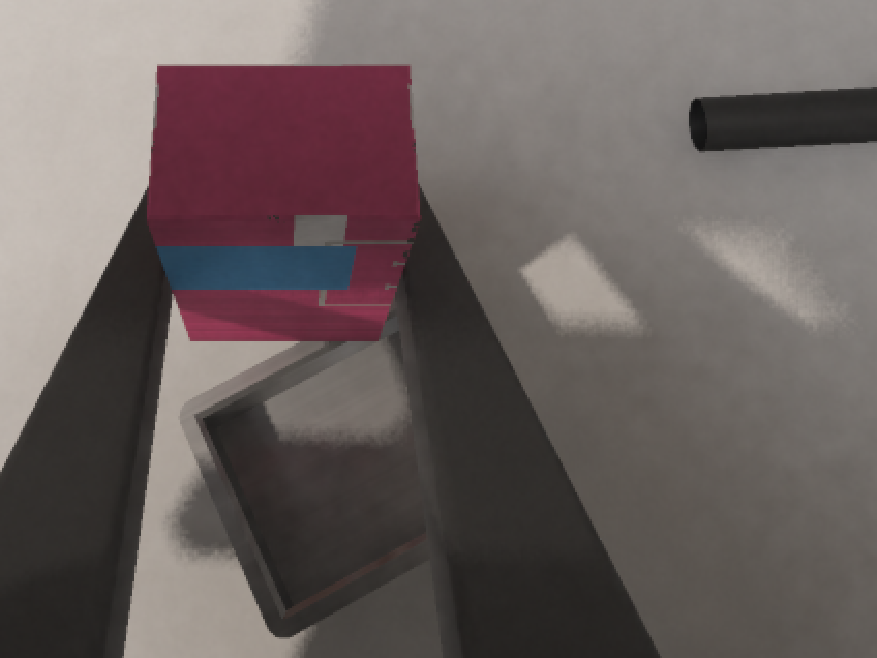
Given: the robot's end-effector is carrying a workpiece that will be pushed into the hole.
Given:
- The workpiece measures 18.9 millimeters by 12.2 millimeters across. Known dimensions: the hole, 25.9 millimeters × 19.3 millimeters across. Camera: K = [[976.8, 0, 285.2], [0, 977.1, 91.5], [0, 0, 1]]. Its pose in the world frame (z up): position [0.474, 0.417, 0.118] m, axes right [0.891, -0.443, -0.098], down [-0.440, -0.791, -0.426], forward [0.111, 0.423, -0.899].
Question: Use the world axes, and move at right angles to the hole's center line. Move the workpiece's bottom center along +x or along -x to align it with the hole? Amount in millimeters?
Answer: 0.6 mm -x

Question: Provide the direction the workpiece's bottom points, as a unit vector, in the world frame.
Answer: [-0.11, 0.01, -0.99]

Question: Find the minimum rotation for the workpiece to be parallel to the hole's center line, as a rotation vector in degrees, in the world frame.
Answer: [0, -6, 0]

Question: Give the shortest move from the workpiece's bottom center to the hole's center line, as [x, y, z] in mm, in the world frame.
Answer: [-0.6, -17.3, 0.0]

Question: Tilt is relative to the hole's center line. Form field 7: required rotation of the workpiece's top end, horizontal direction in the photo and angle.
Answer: Left, 6°

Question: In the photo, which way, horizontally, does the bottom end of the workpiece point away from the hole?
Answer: Left

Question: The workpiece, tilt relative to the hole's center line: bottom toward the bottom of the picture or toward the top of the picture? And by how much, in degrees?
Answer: 2° down

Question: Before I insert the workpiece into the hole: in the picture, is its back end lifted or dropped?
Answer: Lifted

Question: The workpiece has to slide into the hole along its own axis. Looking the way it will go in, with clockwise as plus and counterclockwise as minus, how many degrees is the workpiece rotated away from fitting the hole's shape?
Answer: +26°

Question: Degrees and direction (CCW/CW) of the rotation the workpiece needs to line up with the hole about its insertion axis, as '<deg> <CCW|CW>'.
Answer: 26 CCW

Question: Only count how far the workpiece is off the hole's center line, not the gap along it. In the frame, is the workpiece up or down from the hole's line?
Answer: It's up from the line in the frame.

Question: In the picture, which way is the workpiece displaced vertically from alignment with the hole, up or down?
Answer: Up

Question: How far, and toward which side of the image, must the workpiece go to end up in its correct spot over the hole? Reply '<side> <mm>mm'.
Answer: right 7.2mm

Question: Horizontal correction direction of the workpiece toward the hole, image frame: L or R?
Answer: R
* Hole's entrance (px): (359, 446)
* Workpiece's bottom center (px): (284, 283)
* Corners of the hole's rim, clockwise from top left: (201, 418), (425, 299), (526, 476), (285, 610)
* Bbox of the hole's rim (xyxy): [201, 299, 526, 610]
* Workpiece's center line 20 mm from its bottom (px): (283, 215)
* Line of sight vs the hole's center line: 6°
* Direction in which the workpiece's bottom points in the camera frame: [0.00, 0.46, 0.89]
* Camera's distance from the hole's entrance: 10.3 cm
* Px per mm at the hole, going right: 10.1
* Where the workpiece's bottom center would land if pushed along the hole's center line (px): (286, 289)
